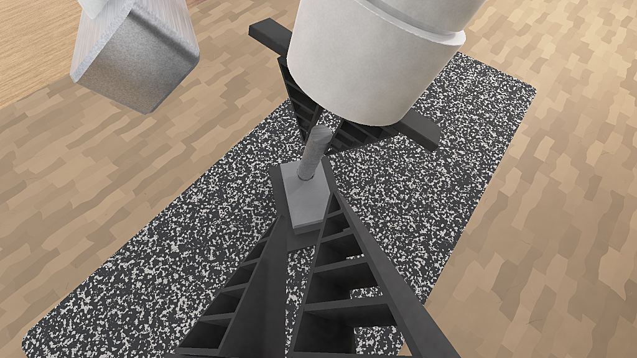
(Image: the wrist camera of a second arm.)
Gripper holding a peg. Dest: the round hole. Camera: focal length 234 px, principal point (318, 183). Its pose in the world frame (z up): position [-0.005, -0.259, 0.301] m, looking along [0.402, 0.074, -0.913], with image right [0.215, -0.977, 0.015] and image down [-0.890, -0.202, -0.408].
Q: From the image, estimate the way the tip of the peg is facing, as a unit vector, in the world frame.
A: [0.03, 0.21, -0.98]
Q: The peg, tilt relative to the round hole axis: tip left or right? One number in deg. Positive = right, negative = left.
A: -11
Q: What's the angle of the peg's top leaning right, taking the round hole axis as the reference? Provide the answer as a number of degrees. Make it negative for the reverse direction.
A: 11
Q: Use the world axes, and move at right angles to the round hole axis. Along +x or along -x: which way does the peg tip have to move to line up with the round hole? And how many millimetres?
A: 2.9 mm +x
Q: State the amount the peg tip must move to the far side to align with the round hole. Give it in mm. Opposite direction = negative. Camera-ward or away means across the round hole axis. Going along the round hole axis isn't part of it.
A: 3.0
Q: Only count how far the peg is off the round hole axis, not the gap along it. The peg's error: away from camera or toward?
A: Toward the camera.
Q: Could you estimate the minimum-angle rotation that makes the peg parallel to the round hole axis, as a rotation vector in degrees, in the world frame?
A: [-12, 2, 0]
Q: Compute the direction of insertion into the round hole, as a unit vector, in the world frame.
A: [0.00, 0.00, -1.00]
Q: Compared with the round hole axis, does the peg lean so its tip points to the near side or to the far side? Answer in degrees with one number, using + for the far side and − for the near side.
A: 5
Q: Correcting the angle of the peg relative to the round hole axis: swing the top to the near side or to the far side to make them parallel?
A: Far side
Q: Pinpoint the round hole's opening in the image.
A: (305, 172)
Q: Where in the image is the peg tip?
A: (305, 172)
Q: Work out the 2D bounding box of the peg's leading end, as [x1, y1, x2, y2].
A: [297, 164, 313, 179]
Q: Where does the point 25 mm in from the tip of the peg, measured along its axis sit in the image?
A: (309, 162)
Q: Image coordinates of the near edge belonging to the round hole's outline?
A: (306, 180)
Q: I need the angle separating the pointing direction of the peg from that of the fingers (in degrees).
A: 16
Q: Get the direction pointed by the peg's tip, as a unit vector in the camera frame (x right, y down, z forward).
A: [-0.21, 0.33, 0.92]
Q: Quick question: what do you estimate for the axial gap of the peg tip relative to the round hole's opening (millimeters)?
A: 7.5
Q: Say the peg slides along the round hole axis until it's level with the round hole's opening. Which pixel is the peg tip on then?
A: (305, 175)
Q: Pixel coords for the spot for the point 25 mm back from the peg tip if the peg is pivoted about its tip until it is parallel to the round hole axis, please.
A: (304, 160)
